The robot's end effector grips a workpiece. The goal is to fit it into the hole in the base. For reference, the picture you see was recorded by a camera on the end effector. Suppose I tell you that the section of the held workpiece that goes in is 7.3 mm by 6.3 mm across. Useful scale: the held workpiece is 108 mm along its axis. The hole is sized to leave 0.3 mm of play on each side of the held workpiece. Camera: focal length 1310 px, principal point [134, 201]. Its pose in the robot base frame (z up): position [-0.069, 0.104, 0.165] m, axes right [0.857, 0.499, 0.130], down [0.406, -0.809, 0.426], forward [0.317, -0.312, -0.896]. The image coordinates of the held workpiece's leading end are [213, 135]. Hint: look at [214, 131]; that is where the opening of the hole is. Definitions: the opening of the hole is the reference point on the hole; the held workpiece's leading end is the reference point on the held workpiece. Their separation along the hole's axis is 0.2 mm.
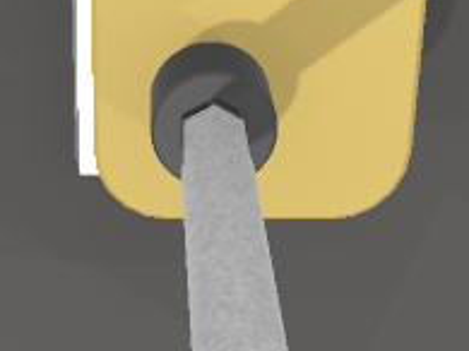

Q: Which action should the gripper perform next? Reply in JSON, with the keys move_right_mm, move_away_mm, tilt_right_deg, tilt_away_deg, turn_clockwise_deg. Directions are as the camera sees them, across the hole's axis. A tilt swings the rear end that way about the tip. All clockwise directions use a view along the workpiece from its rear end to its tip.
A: {"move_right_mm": 0.2, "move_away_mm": -0.3, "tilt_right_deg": 0, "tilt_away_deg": 0, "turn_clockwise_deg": 0}
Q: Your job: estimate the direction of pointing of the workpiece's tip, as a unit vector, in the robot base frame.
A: [0.12, 0.07, -0.99]
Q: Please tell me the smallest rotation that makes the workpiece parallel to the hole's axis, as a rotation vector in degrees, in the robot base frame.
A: [0, 0, 0]
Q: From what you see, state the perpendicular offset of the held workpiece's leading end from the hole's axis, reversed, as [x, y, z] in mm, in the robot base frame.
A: [0.0, 0.3, 0.0]
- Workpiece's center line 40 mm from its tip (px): [236, 327]
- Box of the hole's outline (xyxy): [181, 98, 247, 164]
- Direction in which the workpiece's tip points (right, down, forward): [0.01, -0.43, 0.90]
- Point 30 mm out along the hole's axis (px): [232, 263]
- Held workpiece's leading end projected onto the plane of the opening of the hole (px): [213, 134]
